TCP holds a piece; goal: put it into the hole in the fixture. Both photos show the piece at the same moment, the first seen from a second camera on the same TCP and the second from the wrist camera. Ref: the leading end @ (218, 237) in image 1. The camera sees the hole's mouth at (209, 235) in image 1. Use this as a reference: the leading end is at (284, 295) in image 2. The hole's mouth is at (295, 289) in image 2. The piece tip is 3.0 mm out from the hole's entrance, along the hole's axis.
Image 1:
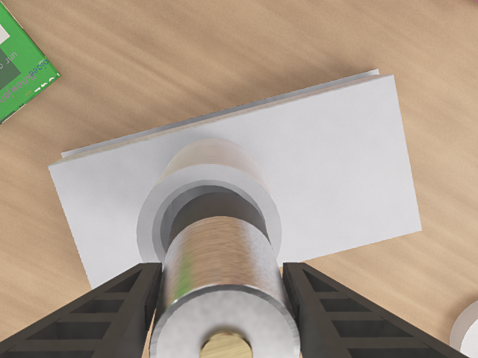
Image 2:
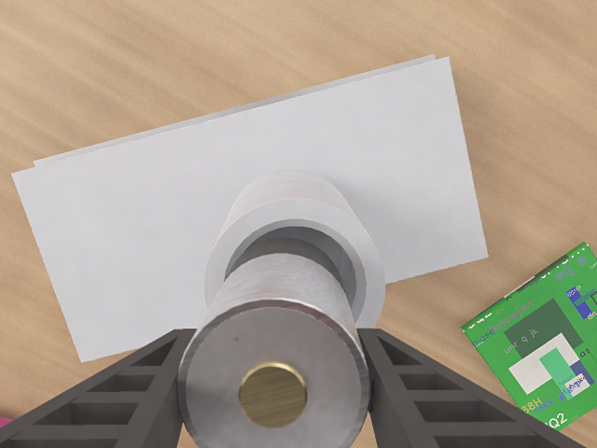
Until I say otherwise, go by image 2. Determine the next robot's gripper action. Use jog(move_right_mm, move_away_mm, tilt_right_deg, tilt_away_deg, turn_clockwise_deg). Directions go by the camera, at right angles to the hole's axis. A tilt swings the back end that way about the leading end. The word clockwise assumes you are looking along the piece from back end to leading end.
jog(2.5, -0.4, 2, 4, 0)
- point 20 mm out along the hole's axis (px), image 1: (207, 262)
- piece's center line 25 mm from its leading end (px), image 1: (221, 281)
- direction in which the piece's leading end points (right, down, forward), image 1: [-0.07, -0.28, 0.96]
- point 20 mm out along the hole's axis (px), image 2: (298, 322)
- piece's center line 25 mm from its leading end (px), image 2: (280, 332)
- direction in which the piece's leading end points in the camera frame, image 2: [0.00, -0.14, 0.99]
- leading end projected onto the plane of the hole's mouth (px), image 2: (284, 291)
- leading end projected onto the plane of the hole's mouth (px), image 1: (218, 233)
